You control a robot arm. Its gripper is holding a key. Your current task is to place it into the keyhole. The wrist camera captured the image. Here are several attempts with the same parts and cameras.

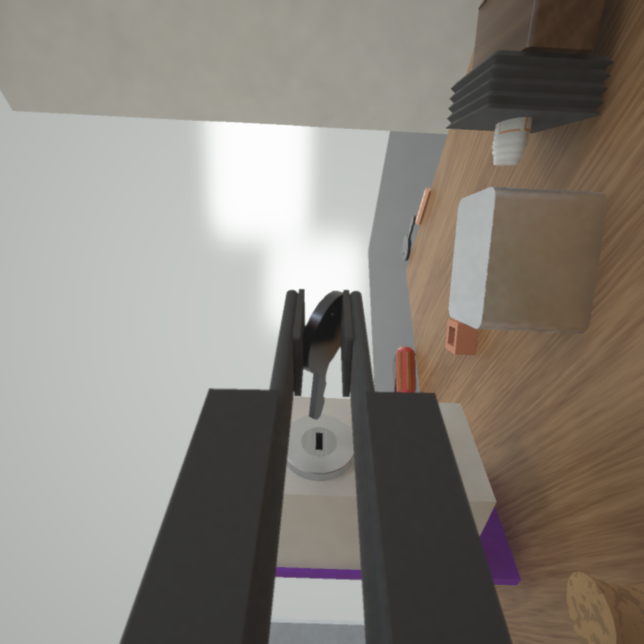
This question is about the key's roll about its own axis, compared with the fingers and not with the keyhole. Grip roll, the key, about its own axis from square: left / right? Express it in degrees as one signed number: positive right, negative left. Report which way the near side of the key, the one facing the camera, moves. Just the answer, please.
-30
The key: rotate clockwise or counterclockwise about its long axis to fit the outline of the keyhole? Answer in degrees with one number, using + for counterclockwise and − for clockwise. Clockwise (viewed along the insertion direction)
+30
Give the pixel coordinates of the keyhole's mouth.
x=319, y=441
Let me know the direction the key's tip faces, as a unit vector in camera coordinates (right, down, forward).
[-0.09, 0.81, 0.58]

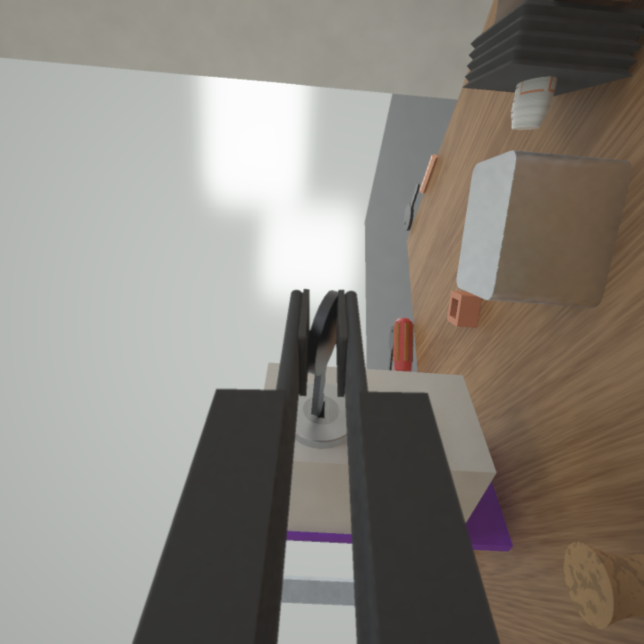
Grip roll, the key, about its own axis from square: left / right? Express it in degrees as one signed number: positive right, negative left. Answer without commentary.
-19
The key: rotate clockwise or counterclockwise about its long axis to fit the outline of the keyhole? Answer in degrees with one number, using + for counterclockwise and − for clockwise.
+19
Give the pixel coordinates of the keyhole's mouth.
x=321, y=409
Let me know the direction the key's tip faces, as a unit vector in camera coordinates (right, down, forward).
[-0.08, 0.78, 0.62]

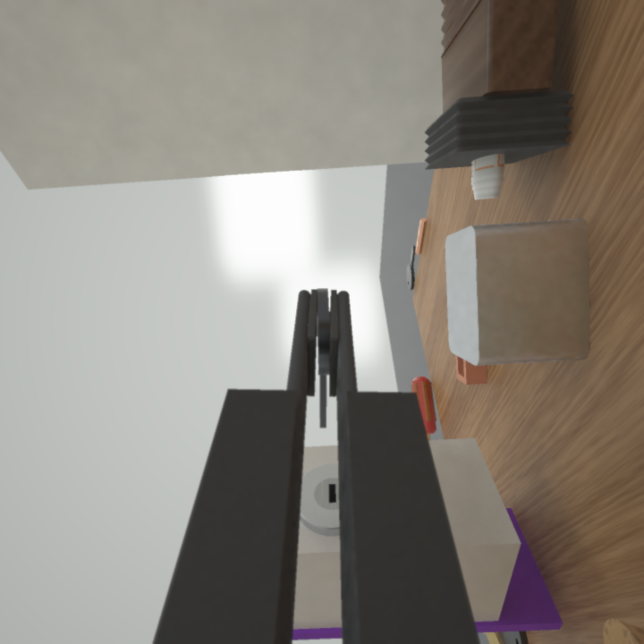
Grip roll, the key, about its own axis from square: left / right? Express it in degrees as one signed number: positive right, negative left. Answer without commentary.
+2
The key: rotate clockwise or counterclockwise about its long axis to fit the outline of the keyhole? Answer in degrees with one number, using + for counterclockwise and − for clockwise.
-1
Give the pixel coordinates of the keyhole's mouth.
x=332, y=493
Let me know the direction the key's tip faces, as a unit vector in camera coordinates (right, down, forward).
[0.00, 0.88, 0.48]

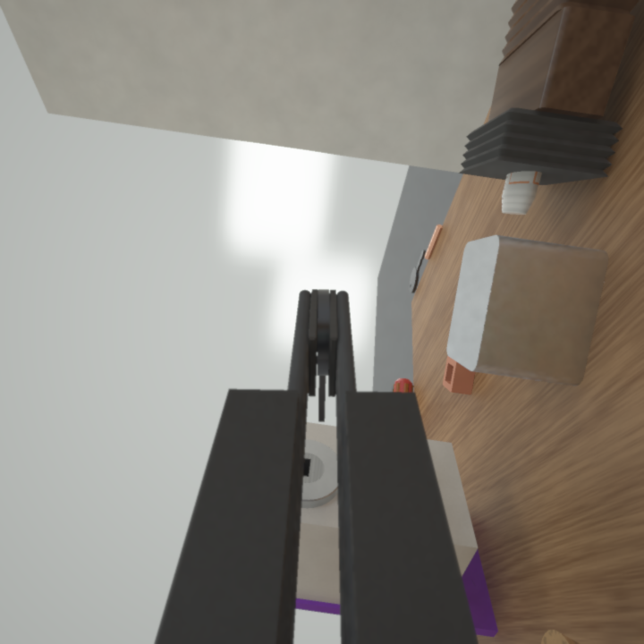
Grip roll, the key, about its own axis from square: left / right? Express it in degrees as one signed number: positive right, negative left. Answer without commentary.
+1
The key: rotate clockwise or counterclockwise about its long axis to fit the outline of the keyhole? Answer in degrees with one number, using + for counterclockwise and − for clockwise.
-4
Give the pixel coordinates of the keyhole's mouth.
x=306, y=467
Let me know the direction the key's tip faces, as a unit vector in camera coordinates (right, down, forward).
[-0.02, 0.83, 0.55]

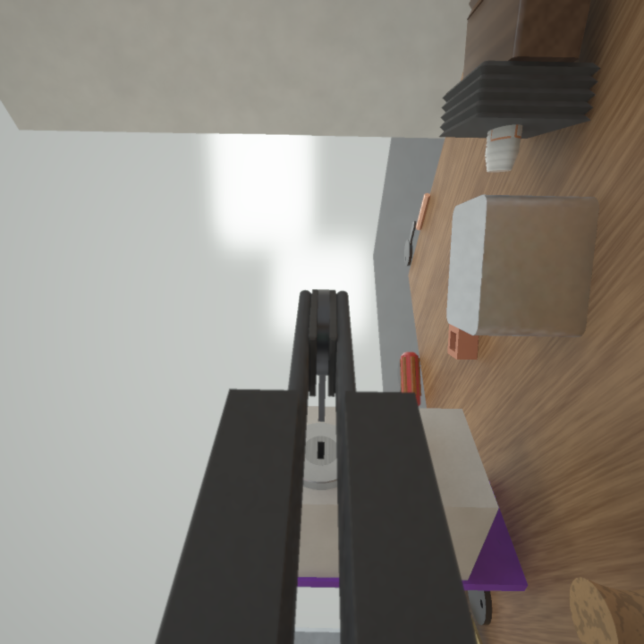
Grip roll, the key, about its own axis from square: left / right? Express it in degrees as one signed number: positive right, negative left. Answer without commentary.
0
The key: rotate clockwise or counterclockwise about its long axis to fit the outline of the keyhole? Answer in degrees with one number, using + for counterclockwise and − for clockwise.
0
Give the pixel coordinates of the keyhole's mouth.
x=320, y=450
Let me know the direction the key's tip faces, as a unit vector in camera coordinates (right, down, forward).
[-0.02, 0.83, 0.55]

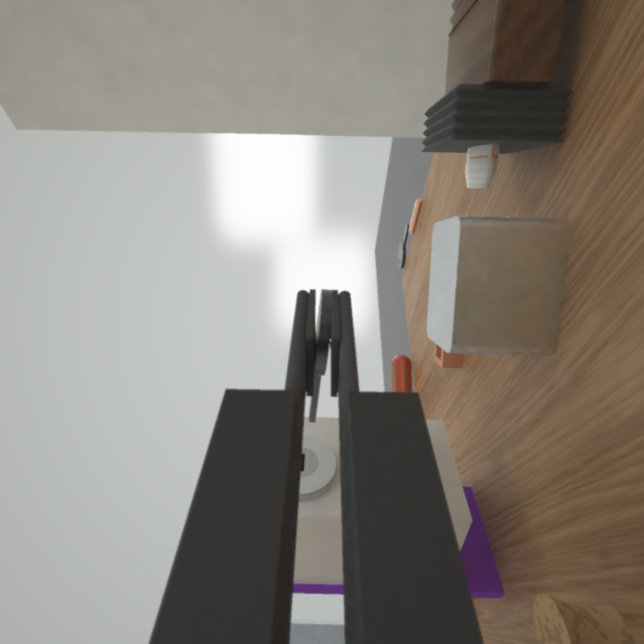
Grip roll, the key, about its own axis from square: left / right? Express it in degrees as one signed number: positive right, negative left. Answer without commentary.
0
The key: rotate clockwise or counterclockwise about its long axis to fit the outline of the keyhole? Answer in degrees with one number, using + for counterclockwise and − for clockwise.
0
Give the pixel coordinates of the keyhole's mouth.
x=301, y=462
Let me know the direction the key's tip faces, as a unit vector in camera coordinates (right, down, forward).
[-0.10, 0.84, 0.54]

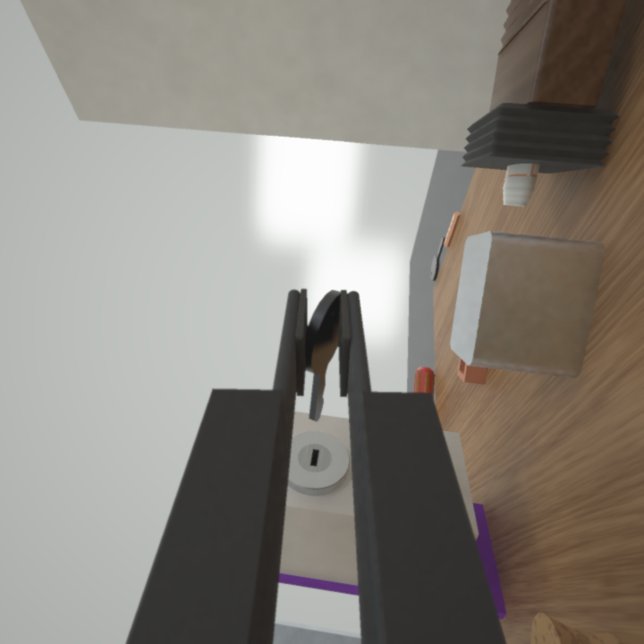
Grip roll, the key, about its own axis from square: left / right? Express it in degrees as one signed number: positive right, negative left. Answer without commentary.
-25
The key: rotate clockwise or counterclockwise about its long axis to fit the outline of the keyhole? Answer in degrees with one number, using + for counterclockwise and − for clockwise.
+18
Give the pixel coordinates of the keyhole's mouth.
x=314, y=457
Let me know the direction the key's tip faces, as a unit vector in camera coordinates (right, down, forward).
[-0.10, 0.83, 0.56]

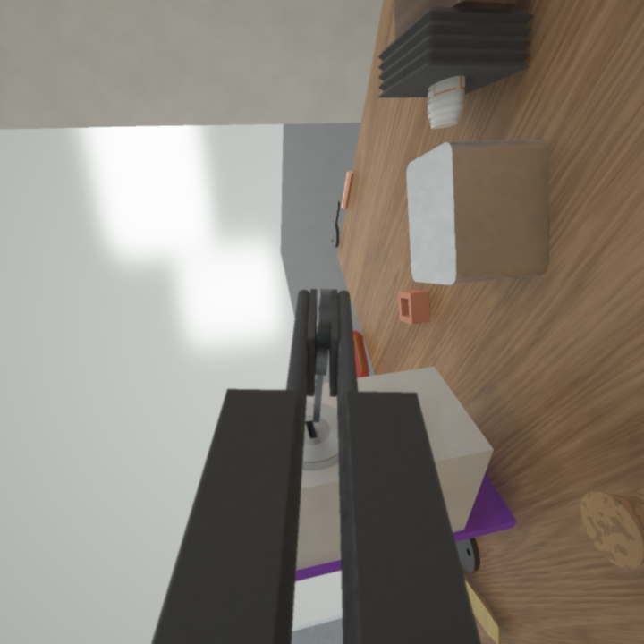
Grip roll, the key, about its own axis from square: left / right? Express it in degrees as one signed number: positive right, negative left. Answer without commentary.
0
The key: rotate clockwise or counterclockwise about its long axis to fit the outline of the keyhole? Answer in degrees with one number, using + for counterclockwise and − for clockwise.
+14
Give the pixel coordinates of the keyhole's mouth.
x=311, y=429
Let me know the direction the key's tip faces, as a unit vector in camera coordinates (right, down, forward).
[-0.07, 0.84, 0.54]
